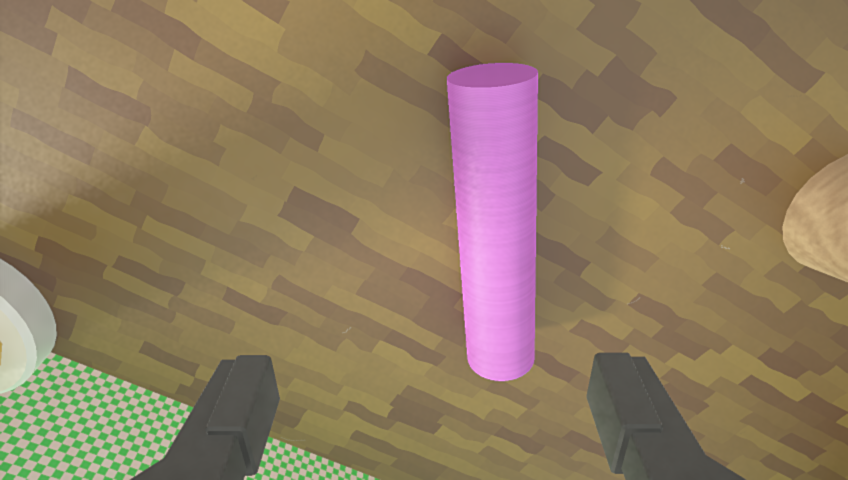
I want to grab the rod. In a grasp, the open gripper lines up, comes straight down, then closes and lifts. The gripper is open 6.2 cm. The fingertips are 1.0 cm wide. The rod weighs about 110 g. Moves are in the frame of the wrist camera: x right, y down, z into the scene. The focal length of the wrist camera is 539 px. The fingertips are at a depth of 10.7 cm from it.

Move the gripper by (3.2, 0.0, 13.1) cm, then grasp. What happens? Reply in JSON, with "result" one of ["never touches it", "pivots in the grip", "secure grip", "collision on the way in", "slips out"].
{"result": "slips out"}

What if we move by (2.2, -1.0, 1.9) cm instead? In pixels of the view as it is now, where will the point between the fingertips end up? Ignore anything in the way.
(525, 311)

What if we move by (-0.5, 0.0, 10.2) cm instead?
(415, 309)

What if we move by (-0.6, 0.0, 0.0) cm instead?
(401, 376)

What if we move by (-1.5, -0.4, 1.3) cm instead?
(365, 342)

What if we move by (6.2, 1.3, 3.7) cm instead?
(660, 388)

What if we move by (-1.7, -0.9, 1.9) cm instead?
(359, 317)

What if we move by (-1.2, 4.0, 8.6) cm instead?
(394, 427)
